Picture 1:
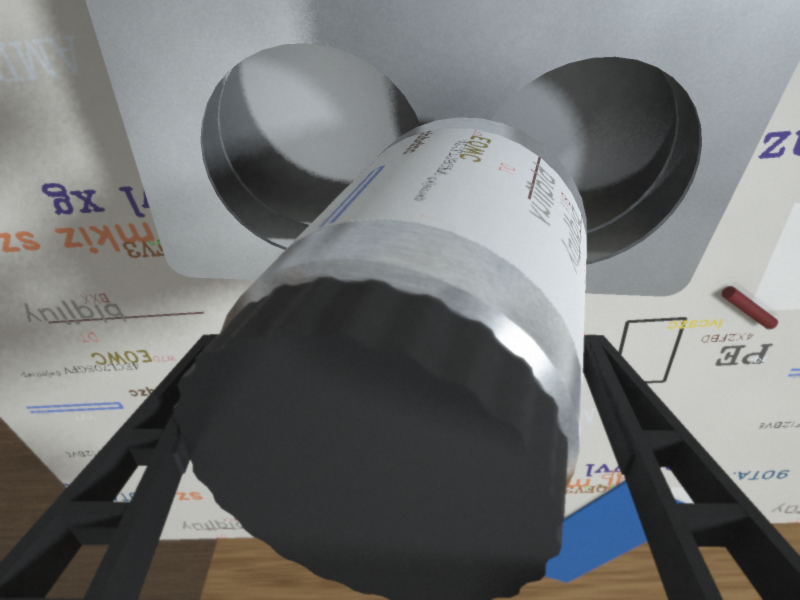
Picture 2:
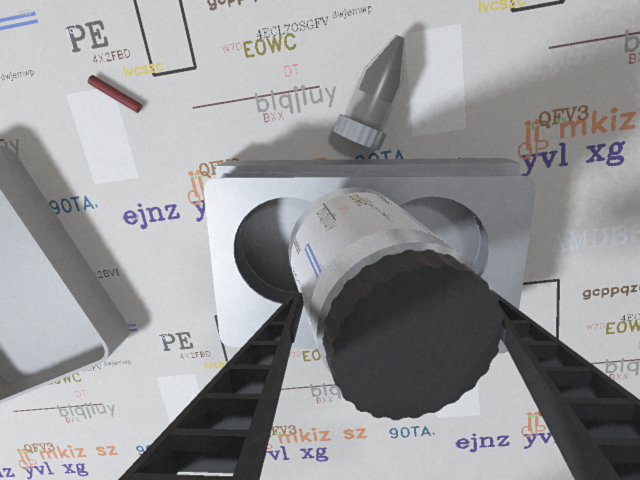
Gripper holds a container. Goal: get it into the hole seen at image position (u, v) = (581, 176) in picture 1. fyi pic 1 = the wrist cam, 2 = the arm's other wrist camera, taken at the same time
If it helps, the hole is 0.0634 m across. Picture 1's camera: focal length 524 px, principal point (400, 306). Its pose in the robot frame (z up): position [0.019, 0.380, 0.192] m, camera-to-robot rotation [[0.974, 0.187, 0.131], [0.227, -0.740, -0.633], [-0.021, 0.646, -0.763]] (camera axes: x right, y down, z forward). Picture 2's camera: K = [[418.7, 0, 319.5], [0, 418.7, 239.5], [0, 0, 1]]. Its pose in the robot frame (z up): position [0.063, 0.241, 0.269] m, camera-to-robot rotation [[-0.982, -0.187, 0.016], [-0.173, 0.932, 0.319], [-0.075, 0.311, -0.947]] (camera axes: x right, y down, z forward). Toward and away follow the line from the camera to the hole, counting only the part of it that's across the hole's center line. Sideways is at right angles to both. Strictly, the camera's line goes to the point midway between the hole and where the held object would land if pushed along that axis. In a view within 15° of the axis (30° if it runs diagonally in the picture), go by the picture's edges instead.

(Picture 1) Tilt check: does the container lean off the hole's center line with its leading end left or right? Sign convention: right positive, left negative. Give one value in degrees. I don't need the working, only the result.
+12

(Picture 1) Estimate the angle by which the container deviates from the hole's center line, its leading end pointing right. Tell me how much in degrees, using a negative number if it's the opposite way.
+12

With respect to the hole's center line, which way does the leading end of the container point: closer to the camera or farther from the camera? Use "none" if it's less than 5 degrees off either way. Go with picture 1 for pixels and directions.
farther

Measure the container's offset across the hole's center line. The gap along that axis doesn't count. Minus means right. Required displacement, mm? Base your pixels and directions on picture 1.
-33.7 mm

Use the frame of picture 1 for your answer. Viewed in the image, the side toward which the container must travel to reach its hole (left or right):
Right
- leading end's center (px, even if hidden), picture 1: (466, 231)
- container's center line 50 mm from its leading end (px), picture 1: (417, 343)
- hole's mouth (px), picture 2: (289, 253)
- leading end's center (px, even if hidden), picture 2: (348, 246)
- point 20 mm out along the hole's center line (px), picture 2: (284, 267)
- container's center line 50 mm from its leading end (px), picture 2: (382, 294)
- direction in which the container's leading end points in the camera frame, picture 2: [-0.20, -0.37, 0.91]
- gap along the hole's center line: 1.58 cm
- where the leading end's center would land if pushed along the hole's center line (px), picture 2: (349, 236)
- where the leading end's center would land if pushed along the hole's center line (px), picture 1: (462, 202)

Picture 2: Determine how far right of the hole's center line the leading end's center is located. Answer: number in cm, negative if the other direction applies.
+2.93

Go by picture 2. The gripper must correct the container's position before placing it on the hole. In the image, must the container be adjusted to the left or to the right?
To the left
